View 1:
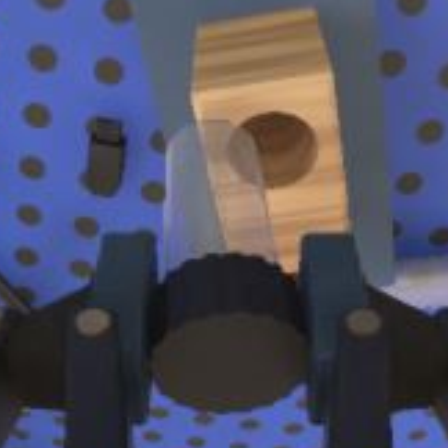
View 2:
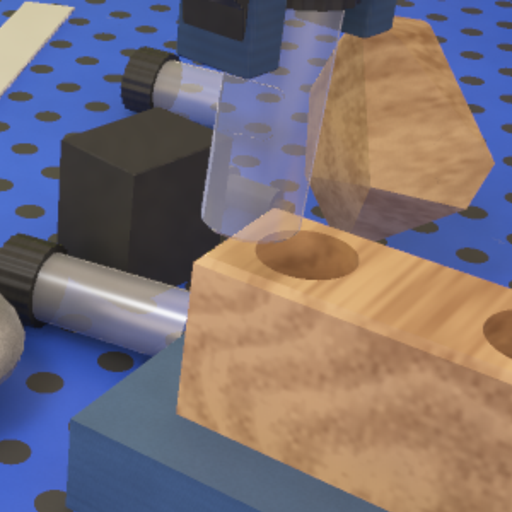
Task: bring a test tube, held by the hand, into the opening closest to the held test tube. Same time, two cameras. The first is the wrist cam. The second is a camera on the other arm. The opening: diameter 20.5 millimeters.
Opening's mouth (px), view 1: (273, 151)
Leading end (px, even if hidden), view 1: (211, 156)
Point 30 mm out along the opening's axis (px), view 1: (281, 240)
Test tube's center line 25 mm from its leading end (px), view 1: (218, 233)
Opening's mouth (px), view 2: (307, 254)
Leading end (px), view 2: (249, 224)
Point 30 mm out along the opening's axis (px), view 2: (332, 111)
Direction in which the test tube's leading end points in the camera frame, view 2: [-0.06, 0.84, 0.54]
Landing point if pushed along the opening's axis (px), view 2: (244, 265)
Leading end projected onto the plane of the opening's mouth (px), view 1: (212, 132)
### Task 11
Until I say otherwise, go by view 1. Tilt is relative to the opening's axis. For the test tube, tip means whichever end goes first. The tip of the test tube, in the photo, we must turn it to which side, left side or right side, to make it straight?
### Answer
right
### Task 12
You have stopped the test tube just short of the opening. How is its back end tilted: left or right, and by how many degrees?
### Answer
Right, 4°
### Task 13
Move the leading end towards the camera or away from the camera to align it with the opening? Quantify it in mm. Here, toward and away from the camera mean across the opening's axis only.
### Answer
Away, 5 mm
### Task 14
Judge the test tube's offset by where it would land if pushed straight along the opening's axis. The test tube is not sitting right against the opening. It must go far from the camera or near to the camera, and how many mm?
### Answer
Far from the camera, by 5 mm.
